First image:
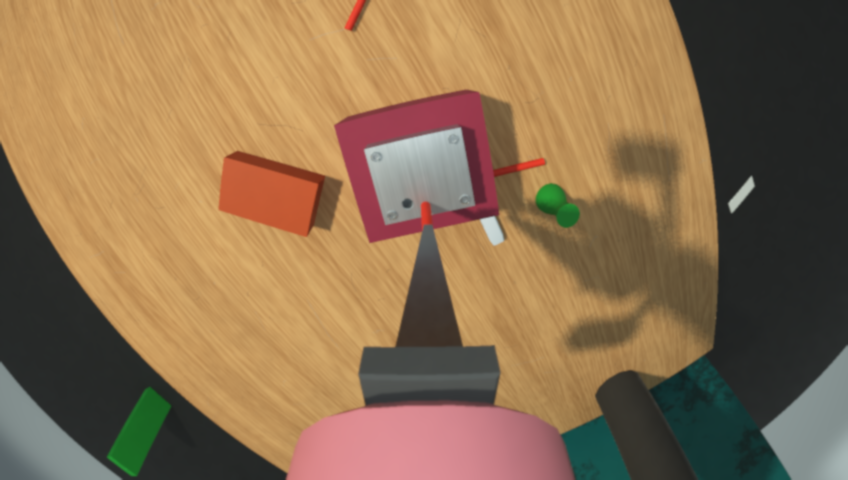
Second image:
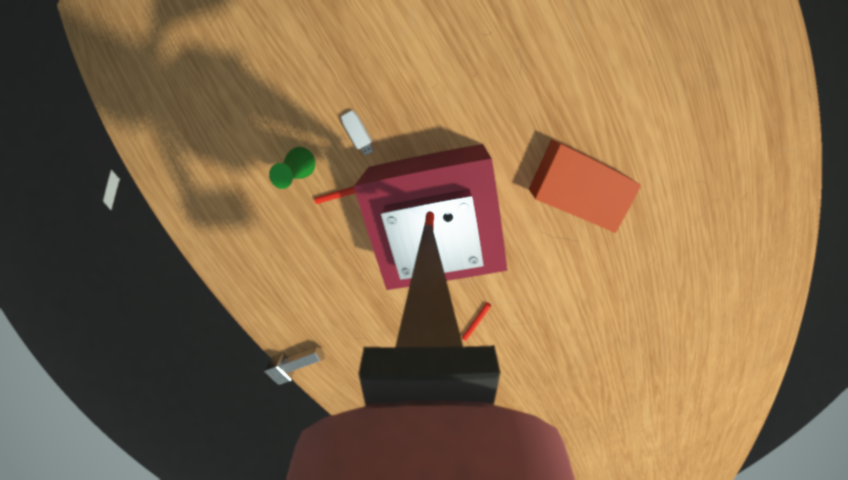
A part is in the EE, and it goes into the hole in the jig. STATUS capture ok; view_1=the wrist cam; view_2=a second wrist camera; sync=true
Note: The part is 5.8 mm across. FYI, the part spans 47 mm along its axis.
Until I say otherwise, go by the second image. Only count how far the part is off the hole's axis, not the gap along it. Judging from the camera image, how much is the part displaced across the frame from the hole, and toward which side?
11 mm toward the left
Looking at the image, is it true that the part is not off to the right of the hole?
Yes
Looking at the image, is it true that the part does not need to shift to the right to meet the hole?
No
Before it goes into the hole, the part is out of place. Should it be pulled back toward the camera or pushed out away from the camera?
Pushed out
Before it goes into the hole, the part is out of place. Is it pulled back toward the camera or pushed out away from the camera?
Pulled back
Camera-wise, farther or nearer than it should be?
Nearer
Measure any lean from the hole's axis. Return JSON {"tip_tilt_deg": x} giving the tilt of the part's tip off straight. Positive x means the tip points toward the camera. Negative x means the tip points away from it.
{"tip_tilt_deg": -4}
